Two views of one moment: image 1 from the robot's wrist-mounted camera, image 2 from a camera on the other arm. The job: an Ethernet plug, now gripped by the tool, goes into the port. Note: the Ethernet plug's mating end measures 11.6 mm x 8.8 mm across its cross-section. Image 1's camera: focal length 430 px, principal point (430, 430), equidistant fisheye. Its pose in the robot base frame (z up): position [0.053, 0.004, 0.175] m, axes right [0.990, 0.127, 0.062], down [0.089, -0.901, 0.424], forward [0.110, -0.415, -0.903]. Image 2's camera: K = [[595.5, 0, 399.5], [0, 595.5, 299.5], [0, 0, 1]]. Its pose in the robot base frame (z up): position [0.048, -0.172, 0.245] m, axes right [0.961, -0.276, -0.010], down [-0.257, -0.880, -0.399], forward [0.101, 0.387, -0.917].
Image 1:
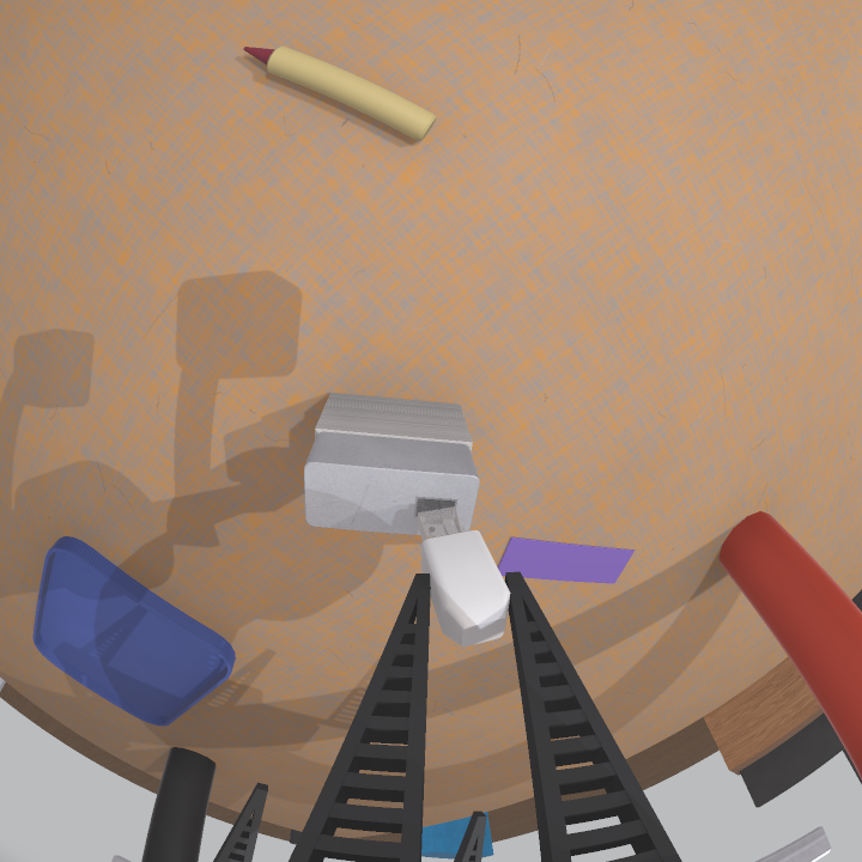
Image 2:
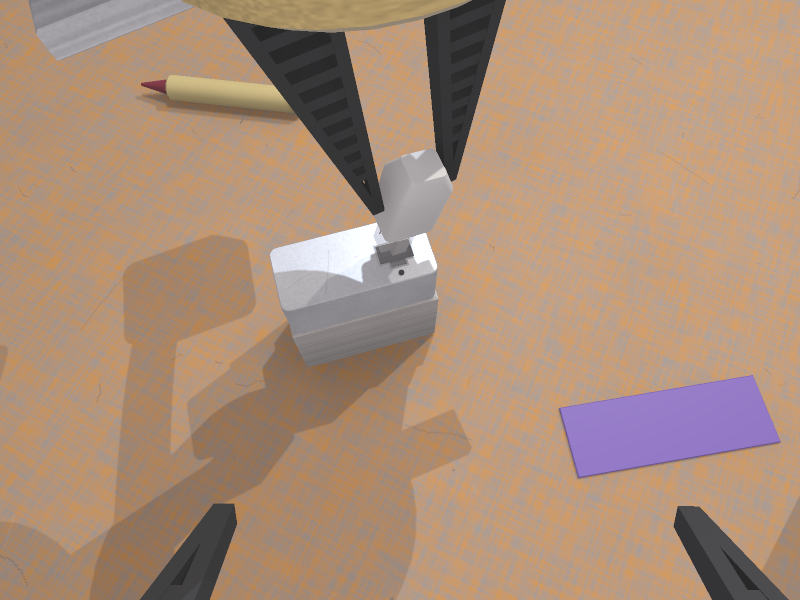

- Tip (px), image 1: (436, 517)
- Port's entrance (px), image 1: (435, 508)
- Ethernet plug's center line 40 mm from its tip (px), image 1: (478, 620)
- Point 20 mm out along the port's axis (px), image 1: (440, 548)
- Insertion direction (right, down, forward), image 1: [-0.06, -0.42, 0.90]
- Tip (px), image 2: (392, 240)
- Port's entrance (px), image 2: (394, 251)
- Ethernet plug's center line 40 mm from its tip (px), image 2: (420, 173)
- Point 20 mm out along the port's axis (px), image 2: (393, 221)
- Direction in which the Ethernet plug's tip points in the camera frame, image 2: [-0.21, 0.38, 0.90]
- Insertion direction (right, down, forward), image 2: [0.01, 0.40, 0.92]
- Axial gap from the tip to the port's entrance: 6.2 mm
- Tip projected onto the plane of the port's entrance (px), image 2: (392, 248)
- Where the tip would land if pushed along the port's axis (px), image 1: (434, 505)
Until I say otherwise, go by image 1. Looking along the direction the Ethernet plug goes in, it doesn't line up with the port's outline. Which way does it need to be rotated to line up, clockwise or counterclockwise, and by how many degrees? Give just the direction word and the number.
clockwise 8
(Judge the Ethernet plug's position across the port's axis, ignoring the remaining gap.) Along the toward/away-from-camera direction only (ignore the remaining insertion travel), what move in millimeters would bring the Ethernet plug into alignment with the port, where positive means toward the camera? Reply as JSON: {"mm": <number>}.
{"mm": -1.2}
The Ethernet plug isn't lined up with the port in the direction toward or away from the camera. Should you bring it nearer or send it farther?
Farther
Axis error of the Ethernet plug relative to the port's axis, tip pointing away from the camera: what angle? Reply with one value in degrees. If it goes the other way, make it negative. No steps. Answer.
-7
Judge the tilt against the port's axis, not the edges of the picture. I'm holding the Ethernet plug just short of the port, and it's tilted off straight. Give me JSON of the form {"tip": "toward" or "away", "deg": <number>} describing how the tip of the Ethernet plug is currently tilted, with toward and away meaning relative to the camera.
{"tip": "toward", "deg": 7}
